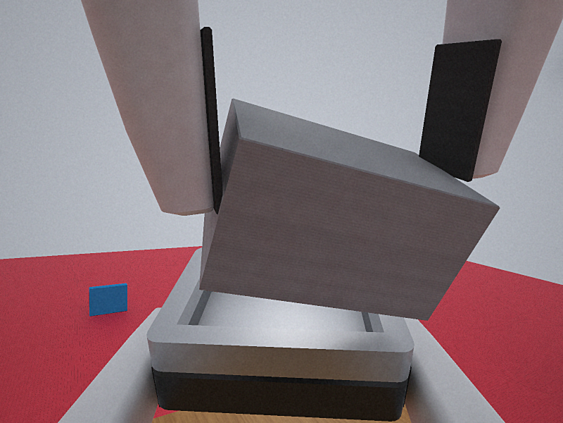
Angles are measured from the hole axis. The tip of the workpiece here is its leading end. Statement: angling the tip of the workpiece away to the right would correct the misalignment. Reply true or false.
true

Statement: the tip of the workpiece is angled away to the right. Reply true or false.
false

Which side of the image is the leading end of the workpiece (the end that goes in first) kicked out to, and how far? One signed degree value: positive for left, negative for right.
18°

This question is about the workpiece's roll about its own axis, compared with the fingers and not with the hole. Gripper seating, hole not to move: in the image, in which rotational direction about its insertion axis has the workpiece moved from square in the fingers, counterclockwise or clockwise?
Clockwise

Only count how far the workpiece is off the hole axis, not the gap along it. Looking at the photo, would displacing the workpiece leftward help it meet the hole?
Yes

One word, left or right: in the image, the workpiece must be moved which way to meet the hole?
left

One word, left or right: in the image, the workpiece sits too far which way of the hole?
right

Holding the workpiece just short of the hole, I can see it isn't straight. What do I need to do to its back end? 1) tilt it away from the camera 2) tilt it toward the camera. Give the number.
1

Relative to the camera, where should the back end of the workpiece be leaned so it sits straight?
Away from the camera

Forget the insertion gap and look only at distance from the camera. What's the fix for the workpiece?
Move it away from the camera.

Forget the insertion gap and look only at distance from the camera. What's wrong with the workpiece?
Too close to the camera.

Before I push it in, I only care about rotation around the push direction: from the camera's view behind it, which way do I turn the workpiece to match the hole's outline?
Clockwise

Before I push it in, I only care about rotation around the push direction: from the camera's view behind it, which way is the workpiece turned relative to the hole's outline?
Counterclockwise

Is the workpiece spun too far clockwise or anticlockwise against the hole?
anticlockwise
